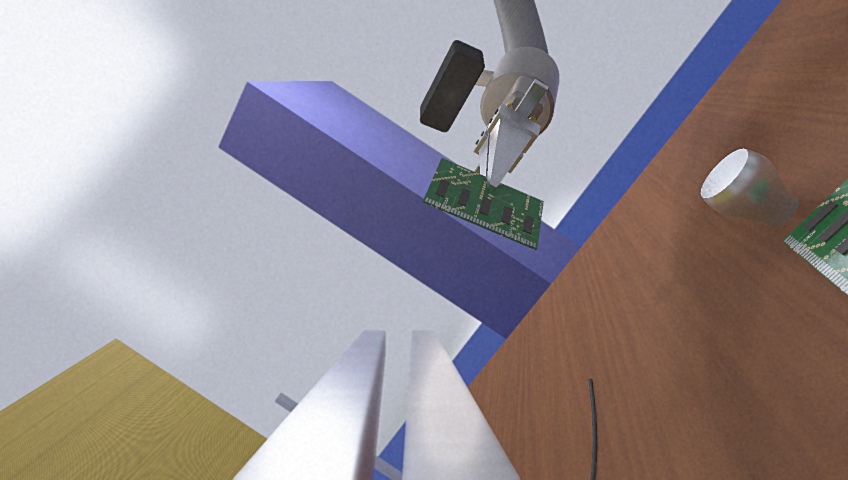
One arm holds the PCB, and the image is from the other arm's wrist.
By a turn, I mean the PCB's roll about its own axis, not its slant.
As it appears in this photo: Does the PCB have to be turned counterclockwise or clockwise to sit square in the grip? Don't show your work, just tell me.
Clockwise
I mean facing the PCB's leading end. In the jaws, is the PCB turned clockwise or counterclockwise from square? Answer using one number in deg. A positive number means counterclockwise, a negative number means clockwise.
7
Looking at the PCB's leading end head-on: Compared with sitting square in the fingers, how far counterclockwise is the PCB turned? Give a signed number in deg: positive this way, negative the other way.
7
